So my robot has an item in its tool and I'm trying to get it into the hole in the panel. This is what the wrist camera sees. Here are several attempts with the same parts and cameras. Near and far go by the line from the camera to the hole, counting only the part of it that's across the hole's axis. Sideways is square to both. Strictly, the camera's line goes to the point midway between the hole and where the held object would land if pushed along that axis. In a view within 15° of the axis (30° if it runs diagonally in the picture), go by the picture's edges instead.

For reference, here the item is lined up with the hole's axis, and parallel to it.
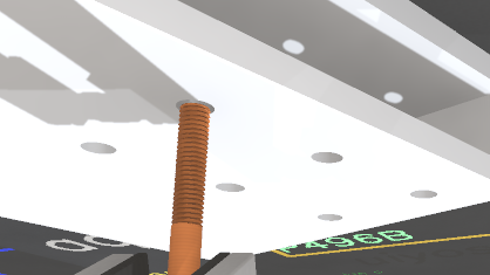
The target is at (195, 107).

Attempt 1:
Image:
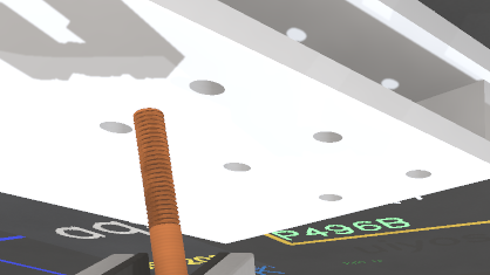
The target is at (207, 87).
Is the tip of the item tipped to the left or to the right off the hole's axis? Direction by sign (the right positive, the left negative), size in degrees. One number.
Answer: -11
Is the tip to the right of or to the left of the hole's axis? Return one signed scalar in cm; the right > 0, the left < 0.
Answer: -0.93
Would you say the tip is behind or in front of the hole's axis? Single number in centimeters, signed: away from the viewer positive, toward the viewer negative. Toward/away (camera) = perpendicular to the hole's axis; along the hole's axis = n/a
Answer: -0.66
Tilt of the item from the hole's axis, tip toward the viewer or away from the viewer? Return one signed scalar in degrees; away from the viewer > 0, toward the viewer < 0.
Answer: 6
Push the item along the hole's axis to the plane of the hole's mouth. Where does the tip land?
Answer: (152, 63)

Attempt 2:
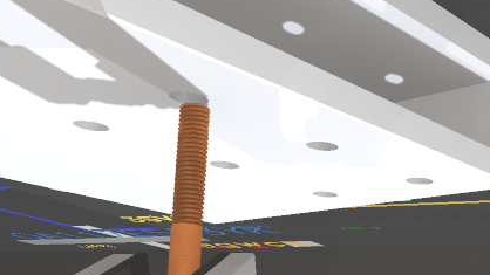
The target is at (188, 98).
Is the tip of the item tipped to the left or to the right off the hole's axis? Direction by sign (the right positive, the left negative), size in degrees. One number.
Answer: -1
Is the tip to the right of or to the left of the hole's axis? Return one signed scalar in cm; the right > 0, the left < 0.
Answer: 0.12
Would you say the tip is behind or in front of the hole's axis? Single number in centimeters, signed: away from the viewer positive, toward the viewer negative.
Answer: 0.19
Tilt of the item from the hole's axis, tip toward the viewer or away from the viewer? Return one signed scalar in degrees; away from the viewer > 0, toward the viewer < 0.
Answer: 5
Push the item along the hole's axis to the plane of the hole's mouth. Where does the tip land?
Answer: (195, 103)

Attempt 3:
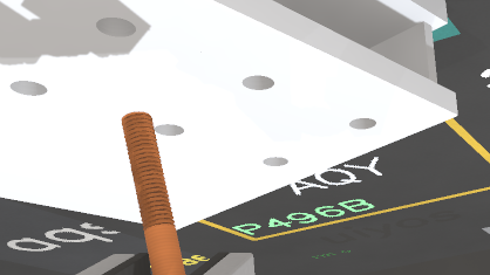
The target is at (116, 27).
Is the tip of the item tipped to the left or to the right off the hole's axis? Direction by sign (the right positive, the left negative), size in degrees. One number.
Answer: -10
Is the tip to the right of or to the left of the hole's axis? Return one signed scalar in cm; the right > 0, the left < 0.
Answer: 0.32
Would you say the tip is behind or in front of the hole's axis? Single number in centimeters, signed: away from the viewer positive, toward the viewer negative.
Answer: 0.17
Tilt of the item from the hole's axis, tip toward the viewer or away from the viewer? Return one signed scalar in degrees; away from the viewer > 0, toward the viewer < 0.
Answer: 6
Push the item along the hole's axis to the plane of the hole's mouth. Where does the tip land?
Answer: (136, 34)

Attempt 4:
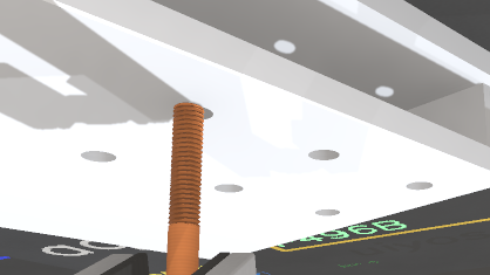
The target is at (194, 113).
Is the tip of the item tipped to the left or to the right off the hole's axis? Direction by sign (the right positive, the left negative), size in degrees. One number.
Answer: 2
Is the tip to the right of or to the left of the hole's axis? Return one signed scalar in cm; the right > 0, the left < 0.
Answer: -0.08
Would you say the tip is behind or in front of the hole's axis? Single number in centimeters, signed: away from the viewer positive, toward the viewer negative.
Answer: -0.25
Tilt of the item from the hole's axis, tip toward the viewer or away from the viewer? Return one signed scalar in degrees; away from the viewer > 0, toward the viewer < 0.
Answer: 0
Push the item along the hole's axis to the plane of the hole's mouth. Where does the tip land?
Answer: (188, 106)

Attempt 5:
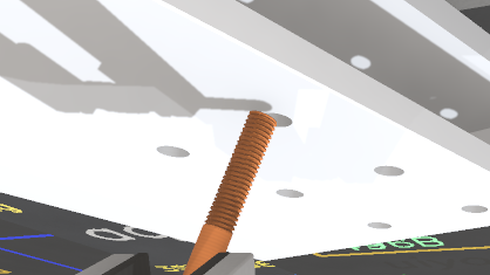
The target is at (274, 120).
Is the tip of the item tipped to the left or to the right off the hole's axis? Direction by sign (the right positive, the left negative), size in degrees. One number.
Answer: 15
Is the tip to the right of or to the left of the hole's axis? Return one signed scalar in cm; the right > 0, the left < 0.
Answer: -0.18
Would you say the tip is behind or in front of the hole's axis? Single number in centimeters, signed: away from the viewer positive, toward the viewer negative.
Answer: -0.55
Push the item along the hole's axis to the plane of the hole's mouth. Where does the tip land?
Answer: (264, 106)
